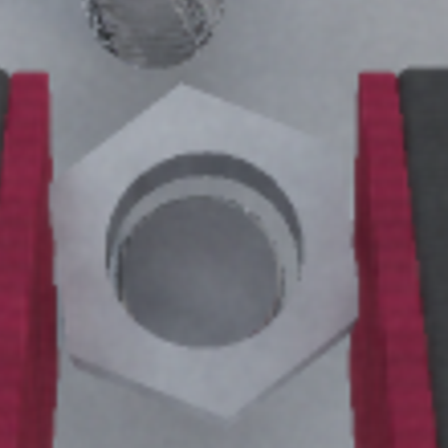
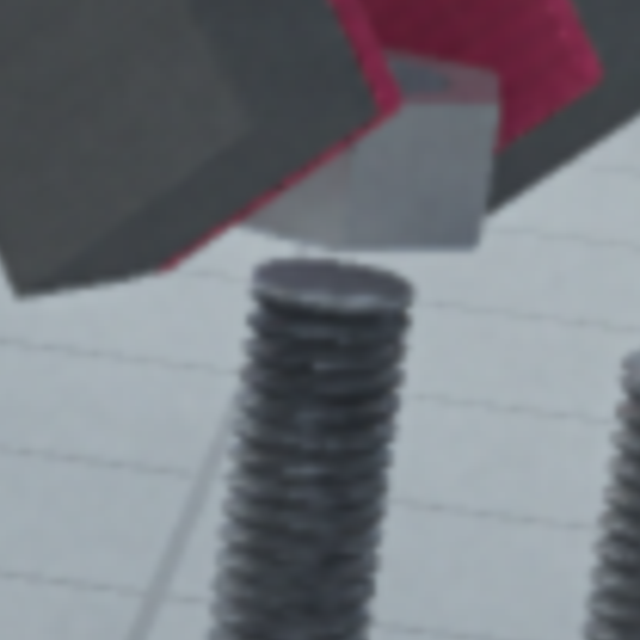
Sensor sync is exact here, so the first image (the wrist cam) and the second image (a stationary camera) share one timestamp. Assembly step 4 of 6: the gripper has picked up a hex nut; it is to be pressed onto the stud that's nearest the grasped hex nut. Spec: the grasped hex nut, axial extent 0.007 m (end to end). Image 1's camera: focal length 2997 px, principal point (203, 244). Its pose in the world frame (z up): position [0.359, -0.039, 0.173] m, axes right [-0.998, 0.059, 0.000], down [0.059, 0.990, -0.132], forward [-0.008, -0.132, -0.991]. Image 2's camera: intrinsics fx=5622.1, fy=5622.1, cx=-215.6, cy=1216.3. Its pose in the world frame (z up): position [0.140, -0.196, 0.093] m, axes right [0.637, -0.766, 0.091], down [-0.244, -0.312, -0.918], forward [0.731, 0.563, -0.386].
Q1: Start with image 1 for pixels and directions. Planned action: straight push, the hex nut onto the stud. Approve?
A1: Yes. It's lined up and straight, so guide it straight on.
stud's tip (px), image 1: (199, 276)
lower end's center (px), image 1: (204, 269)
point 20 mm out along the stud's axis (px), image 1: (199, 215)
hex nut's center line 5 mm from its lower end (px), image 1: (204, 255)
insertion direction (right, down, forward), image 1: [0.00, 0.13, 0.99]
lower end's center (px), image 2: (339, 219)
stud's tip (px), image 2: (334, 276)
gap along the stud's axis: 2.7 mm
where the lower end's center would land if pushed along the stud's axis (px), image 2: (331, 277)
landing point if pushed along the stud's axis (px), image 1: (204, 276)
